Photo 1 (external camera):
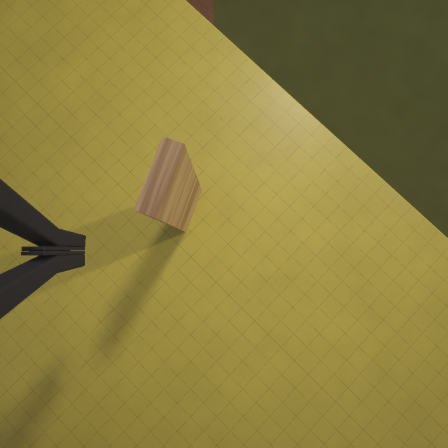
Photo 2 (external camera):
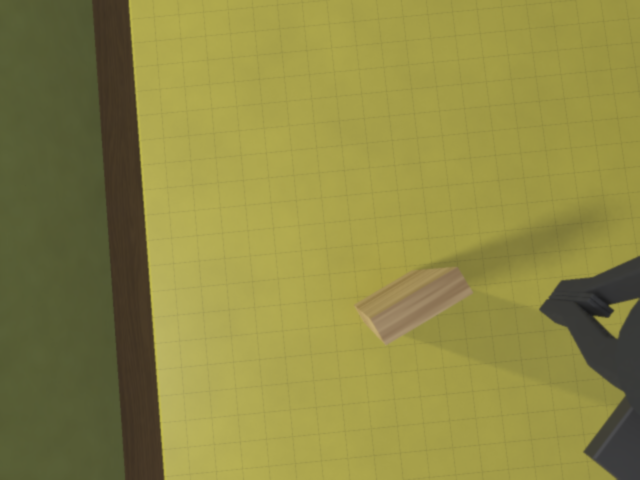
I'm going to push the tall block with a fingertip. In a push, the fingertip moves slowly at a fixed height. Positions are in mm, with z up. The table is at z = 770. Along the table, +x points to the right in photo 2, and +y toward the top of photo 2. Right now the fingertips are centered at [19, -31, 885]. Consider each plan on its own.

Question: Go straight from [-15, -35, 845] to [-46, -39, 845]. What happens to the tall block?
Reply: It starts to tip over.

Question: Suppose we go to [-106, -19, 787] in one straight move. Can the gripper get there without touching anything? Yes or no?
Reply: No

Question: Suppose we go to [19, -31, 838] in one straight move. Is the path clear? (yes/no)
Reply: yes

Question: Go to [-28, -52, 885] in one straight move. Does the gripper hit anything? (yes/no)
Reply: no
